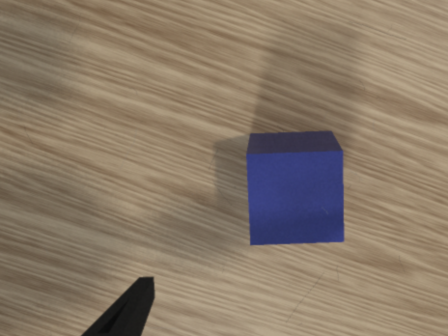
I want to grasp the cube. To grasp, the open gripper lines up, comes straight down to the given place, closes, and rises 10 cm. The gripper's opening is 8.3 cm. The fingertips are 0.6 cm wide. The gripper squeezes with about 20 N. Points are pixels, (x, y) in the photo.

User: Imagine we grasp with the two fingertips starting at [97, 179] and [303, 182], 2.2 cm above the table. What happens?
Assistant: A finger hits the cube on the way in.
